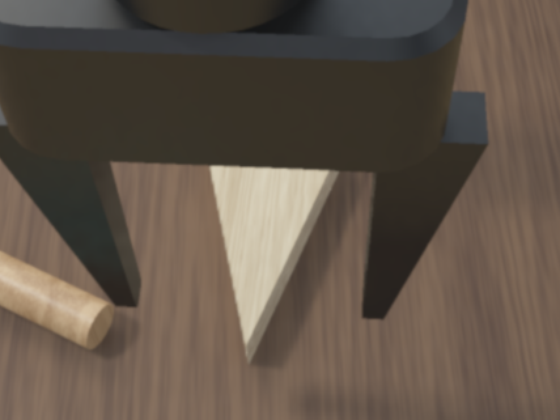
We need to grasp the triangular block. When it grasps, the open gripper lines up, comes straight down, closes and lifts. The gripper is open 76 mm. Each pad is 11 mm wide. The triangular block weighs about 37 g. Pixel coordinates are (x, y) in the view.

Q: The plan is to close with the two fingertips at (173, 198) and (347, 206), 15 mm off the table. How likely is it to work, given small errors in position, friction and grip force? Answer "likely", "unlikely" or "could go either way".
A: likely
